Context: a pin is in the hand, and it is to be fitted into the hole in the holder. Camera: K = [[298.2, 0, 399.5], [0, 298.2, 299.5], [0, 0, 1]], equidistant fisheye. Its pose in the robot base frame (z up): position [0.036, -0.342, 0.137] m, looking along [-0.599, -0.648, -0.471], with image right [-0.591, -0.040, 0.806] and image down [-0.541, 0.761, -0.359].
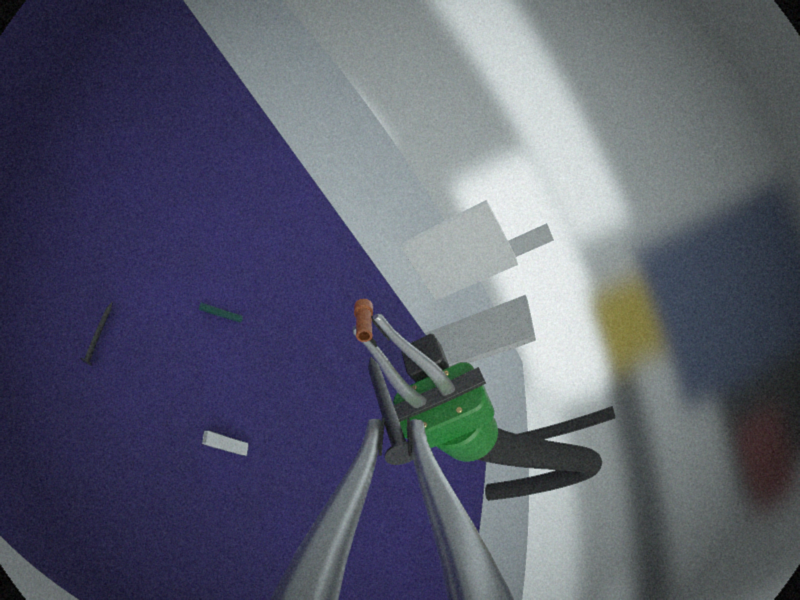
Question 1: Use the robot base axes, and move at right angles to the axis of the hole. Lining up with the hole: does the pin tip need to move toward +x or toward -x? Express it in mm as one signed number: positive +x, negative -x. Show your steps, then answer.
Move to the right ≈ -3.1 mm, along [-0.64, -0.14, 0.76]
Move further from the camera ≈ 1.1 mm, along [-0.75, 0.32, -0.58]
x: -3.1 × -0.64 + 1.1 × -0.75 = 1.2 mm
So: 1.2
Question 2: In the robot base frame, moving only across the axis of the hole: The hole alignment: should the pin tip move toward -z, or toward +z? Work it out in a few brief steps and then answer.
Move to the right ≈ -3.1 mm, along [-0.64, -0.14, 0.76]
Move further from the camera ≈ 1.1 mm, along [-0.75, 0.32, -0.58]
z: -3.1 × 0.76 + 1.1 × -0.58 = -3.0 mm
So: -z
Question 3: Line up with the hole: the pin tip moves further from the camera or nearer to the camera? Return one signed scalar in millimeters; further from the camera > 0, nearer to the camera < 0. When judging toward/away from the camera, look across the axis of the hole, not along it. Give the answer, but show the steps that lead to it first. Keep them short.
Tip at (370, 357), hole at (364, 336)
Gap along the axis ≈ 19.8 mm
Pushed straight in, it lands at (369, 334)
Its miss has a component of 1.6 px nearer to the camera
Scale that way ≈ 1.36 px/mm
Offset = 1.6 / 1.36 = 1.2 mm
So: 1.2
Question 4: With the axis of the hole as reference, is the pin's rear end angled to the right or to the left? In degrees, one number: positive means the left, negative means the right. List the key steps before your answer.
Tip at (370, 357)
50 mm back along its center line: (393, 428)
If it were straight, that would be at (376, 438)
The difference has a component of 17.7 px to the right
At about 2.51 px/mm, that's 17.7 / 2.51 = 7.1 mm
Its rear end leans asin(7.1 / 50) = 8° that way, so its tip points to the left
So: -8
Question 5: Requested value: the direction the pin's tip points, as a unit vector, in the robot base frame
[-0.15, -0.87, -0.47]
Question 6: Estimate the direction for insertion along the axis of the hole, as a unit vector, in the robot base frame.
[-0.16, -0.94, -0.31]
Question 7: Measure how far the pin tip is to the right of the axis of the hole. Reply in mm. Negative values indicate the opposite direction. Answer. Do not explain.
3.1
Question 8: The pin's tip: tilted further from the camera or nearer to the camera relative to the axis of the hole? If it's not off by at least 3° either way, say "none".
further
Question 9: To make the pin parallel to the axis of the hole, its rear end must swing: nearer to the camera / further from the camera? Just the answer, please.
further
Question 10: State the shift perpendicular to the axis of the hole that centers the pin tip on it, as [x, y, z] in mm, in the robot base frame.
[1.1, 0.8, -3.0]
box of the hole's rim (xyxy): [358, 331, 369, 340]
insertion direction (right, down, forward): [-0.11, -0.52, 0.85]
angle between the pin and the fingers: 27°
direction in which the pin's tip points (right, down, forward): [-0.26, -0.41, 0.88]
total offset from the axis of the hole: 3.3 mm
